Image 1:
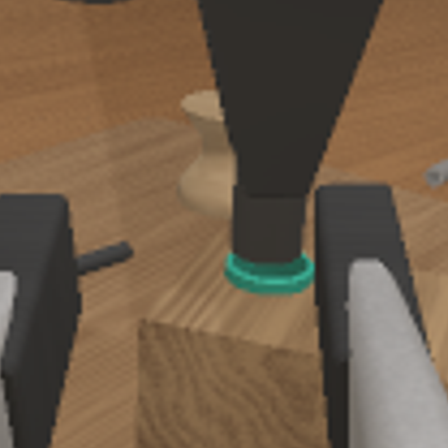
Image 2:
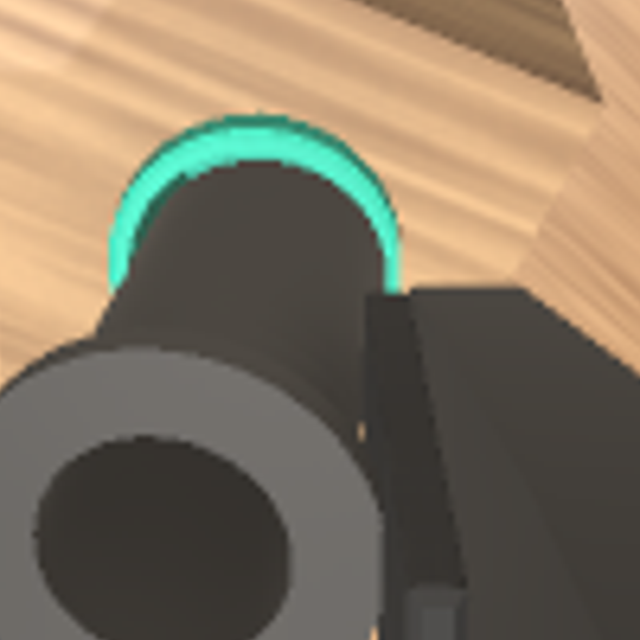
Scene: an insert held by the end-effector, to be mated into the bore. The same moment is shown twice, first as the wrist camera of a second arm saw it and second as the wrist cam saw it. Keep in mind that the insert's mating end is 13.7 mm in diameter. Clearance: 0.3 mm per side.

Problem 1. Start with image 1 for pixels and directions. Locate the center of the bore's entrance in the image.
(270,261)
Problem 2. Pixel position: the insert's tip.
(266,246)
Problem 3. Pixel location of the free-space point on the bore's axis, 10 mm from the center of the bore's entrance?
(273,213)
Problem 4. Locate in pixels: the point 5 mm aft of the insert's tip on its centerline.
(268,223)
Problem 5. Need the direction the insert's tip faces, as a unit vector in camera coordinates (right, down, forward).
[-0.07, 0.89, 0.46]
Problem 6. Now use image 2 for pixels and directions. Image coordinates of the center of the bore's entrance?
(252,270)
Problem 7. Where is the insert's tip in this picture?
(264,276)
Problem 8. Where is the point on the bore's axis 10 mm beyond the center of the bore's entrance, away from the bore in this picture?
(242,347)
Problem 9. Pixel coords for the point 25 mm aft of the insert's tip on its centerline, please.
(179,504)
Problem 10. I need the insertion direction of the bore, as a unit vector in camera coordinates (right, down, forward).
[0.11, -0.44, 0.89]
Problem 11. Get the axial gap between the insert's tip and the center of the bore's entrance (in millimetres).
3 mm
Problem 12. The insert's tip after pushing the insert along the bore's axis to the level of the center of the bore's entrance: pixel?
(266,256)
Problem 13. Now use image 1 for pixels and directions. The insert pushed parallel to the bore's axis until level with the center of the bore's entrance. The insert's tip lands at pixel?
(265,260)
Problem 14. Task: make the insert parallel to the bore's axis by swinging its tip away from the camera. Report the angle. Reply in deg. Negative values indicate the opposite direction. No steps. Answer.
-6
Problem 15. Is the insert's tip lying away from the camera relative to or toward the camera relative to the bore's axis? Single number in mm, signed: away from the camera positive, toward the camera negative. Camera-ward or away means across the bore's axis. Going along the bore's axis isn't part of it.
1
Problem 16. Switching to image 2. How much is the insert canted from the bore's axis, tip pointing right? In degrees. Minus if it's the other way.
6
